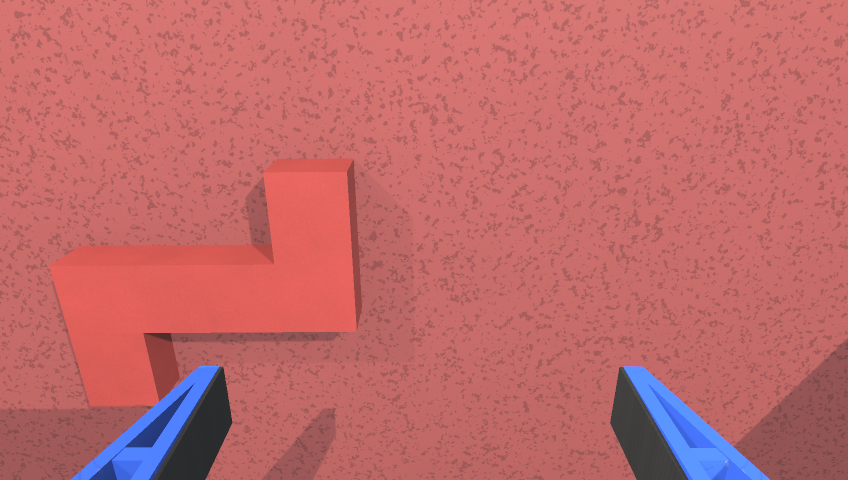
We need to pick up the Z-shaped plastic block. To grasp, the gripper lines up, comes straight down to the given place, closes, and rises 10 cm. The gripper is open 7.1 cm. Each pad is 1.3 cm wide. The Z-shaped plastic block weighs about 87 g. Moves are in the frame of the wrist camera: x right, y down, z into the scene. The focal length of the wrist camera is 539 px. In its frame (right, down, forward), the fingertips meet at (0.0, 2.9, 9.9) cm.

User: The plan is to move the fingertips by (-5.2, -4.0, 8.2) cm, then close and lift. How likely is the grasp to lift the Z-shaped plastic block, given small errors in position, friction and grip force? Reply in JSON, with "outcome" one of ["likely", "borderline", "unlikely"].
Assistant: {"outcome": "unlikely"}

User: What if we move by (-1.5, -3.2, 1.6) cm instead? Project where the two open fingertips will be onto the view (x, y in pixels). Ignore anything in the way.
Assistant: (183, 222) and (515, 223)

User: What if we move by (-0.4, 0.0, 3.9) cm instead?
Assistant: (267, 350) and (544, 351)

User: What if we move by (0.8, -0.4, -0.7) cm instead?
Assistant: (257, 384) and (675, 385)
